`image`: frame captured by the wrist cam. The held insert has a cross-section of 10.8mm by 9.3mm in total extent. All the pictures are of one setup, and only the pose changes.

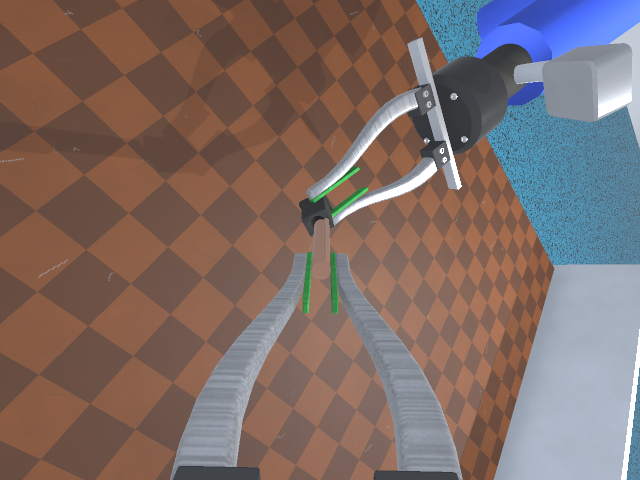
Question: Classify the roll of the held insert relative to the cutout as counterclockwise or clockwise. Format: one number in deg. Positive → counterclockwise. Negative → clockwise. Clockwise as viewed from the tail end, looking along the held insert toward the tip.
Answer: 33
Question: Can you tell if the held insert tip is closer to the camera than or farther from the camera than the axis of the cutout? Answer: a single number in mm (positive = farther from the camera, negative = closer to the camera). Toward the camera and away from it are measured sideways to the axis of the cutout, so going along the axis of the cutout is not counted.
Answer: -0.6
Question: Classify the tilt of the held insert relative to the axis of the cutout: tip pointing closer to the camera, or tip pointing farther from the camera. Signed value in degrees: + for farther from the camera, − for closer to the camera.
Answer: 5
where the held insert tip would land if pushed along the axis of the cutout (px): (321, 222)
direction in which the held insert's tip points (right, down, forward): [0.01, -0.42, 0.91]

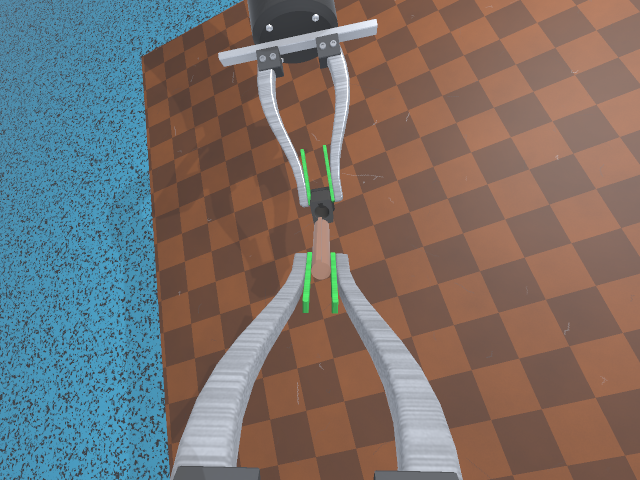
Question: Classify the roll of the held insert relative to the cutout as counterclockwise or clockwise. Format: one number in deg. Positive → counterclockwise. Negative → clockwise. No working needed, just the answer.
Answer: 0
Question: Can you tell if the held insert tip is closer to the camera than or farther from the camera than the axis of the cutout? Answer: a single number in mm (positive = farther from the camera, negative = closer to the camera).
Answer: 0.1
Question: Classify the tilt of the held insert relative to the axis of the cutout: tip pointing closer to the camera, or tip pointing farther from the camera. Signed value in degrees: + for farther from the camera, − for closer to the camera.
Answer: 0
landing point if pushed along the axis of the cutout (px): (321, 212)
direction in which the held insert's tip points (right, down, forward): [0.01, -0.42, 0.91]

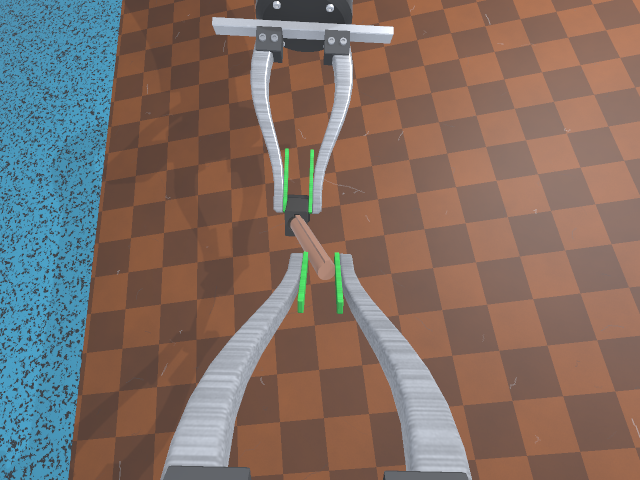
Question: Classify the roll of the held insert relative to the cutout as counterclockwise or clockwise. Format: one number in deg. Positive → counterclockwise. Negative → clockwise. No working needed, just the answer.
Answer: 2
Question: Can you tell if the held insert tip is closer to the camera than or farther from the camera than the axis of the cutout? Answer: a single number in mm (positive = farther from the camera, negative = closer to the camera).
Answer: -1.4
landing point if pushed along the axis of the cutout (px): (297, 222)
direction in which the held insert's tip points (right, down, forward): [-0.31, -0.45, 0.84]

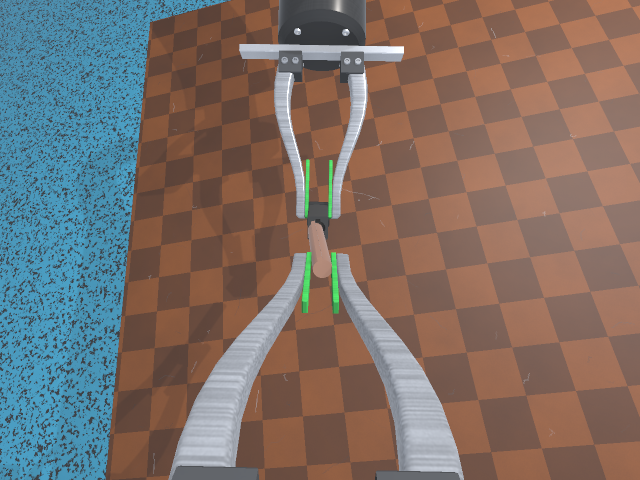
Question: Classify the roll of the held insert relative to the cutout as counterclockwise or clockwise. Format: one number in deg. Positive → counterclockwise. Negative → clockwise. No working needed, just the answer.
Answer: 16
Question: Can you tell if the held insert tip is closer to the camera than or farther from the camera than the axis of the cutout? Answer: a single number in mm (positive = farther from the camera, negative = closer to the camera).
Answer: -6.0
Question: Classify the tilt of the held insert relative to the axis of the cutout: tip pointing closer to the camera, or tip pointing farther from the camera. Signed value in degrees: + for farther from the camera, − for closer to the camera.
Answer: 4
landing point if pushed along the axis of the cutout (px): (315, 219)
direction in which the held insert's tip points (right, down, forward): [-0.08, -0.36, 0.93]

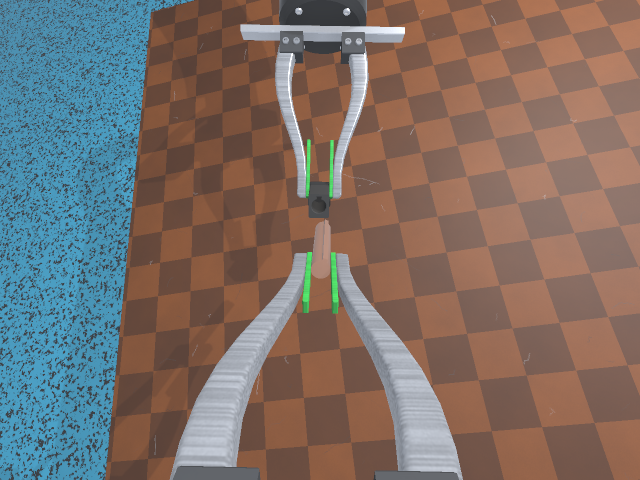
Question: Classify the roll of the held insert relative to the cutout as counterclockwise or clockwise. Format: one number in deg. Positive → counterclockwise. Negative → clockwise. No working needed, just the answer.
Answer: -21
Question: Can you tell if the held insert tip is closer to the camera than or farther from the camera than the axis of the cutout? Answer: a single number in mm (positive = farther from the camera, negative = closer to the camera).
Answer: 6.3
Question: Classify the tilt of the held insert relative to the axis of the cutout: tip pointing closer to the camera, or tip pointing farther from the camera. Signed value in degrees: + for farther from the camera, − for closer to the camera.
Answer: 2
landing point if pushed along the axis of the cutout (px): (323, 215)
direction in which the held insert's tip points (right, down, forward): [0.03, -0.38, 0.92]
